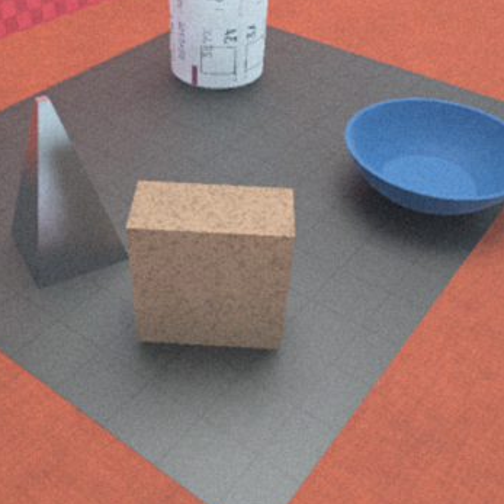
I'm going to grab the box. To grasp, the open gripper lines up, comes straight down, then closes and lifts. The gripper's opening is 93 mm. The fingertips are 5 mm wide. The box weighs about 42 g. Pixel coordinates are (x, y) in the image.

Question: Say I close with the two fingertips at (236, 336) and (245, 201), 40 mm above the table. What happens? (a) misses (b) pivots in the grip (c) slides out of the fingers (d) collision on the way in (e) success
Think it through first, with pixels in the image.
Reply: Way in: clear.
The fingers overlap it by 31 mm from their tips.
Width at the pads: 33 mm
Once gripped, the pads press on it head-on.
Weight: about 42 g
Center of mass: (211, 268), 14 mm horizontally from the middle of where it's gripped
The pads can hold that.
Answer: e
